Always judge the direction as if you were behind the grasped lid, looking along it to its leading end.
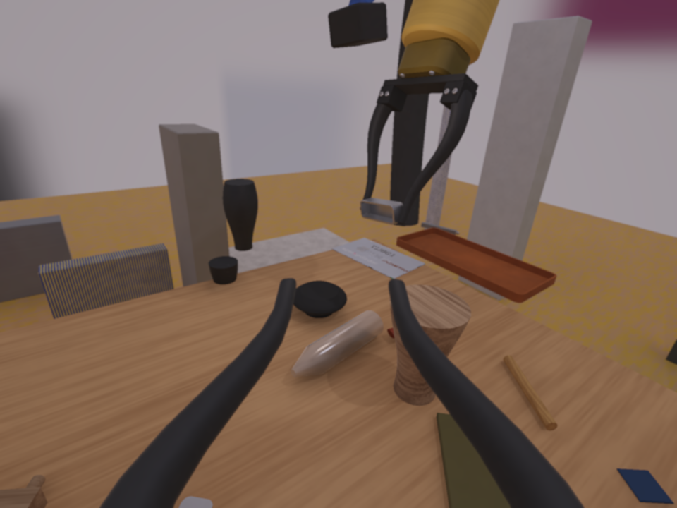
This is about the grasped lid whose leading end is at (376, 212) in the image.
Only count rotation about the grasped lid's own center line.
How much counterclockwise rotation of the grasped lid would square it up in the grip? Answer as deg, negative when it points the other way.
+5
